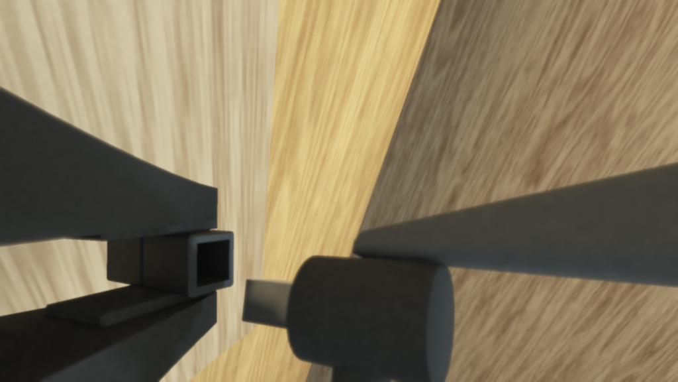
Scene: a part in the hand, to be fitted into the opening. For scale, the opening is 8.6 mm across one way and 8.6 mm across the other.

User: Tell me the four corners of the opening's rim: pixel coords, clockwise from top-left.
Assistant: x=196, y=243, x=229, y=239, x=229, y=279, x=196, y=287

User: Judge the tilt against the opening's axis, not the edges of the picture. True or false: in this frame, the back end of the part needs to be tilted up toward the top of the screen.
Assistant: False

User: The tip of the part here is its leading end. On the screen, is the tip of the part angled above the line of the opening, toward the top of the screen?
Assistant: No

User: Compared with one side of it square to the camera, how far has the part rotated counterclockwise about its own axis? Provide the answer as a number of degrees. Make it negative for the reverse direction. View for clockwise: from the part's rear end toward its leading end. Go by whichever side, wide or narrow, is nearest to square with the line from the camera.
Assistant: 7

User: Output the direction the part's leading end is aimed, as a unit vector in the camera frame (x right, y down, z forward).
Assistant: [-0.88, 0.02, 0.48]

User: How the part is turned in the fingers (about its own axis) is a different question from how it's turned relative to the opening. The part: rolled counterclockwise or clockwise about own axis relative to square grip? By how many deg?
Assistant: 11° counterclockwise

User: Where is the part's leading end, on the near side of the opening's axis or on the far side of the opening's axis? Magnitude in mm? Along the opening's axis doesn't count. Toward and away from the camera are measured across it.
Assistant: 4.9 mm to the far side

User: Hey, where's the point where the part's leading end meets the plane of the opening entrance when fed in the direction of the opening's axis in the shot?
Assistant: x=225, y=293

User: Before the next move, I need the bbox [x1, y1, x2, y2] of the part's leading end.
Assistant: [240, 278, 270, 321]

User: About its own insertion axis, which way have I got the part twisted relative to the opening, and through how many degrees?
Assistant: Clockwise, through 10 degrees.

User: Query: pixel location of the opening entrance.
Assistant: x=213, y=262

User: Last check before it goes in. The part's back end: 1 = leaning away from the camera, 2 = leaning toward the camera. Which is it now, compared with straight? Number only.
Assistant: 1

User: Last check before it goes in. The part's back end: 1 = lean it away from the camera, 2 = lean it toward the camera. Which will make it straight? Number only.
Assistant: 2

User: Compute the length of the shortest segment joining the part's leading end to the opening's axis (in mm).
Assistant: 7.6

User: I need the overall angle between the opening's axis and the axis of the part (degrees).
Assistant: 2
